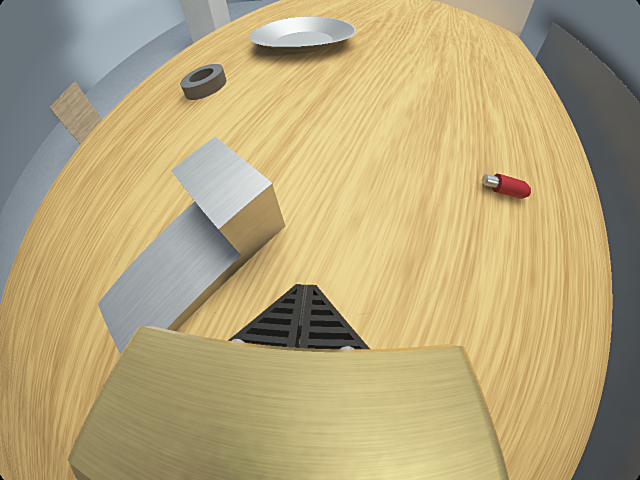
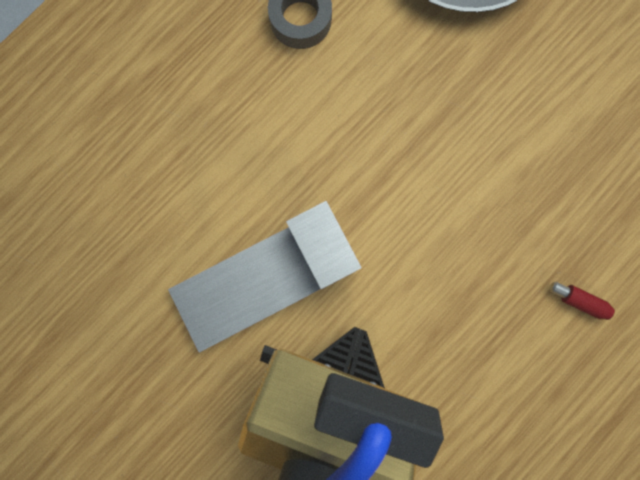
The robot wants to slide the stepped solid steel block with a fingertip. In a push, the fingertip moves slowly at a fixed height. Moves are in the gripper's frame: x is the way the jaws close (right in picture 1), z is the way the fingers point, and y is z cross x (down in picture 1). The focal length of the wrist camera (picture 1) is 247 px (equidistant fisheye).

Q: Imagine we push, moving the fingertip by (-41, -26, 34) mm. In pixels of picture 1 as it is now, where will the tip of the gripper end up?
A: (242, 215)

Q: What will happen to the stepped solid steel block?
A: It slides, and turns counterclockwise by about 10° (seen from above).
